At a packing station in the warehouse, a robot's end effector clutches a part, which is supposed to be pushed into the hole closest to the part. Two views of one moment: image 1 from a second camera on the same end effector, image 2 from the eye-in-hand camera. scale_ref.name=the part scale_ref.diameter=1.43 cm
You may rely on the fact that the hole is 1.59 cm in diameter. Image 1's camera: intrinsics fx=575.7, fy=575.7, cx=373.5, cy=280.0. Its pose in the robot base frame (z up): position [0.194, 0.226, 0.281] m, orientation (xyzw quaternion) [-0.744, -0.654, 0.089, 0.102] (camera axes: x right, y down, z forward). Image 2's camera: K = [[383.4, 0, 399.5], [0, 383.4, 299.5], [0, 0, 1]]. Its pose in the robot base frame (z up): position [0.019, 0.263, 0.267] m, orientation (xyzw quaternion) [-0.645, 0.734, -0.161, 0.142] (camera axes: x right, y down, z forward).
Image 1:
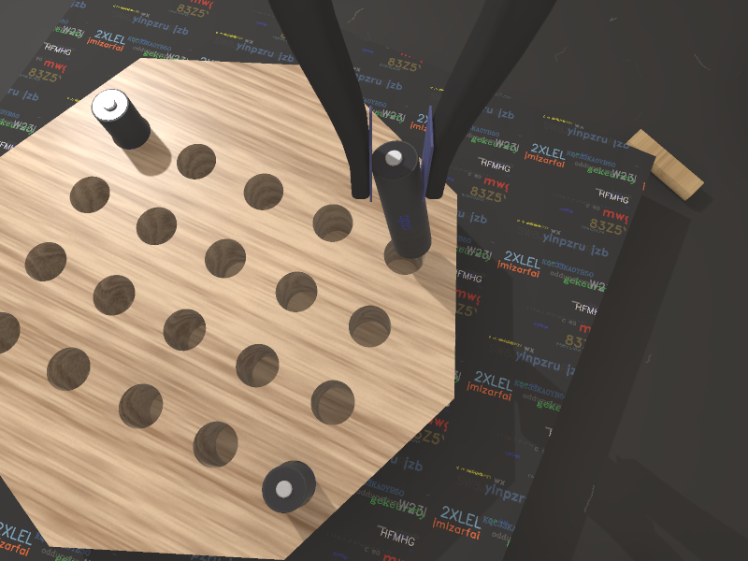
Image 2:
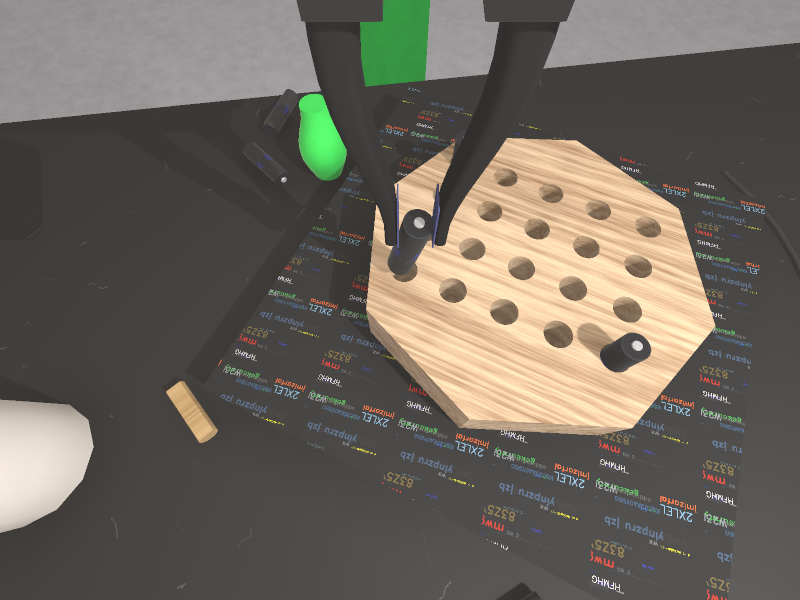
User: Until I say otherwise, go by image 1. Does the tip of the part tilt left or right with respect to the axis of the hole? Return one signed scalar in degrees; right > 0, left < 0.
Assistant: 11

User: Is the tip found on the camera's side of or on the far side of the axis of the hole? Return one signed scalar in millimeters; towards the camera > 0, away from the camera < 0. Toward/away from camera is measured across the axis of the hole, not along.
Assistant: -2.0

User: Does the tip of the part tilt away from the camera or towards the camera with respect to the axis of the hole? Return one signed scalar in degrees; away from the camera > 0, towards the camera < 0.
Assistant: -8

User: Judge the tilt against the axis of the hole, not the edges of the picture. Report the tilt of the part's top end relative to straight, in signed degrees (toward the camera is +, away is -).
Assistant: -8°

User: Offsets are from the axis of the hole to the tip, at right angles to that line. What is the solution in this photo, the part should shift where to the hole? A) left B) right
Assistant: A

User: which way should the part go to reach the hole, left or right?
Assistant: left
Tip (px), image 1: (412, 242)
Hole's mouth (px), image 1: (404, 255)
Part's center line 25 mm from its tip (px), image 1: (404, 205)
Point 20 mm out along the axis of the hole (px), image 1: (407, 237)
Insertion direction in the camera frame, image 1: [0.00, 0.27, 0.96]
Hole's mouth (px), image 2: (404, 269)
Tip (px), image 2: (400, 263)
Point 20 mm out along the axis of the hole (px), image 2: (404, 251)
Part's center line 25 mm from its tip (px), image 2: (408, 245)
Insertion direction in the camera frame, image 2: [0.00, 0.42, 0.91]
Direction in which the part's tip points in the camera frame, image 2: [-0.17, 0.26, 0.95]
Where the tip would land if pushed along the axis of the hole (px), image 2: (400, 272)
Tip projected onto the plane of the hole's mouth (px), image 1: (410, 251)

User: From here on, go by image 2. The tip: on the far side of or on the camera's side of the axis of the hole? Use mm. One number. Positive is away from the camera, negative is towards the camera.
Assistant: -1.6

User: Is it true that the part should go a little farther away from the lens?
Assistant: Yes
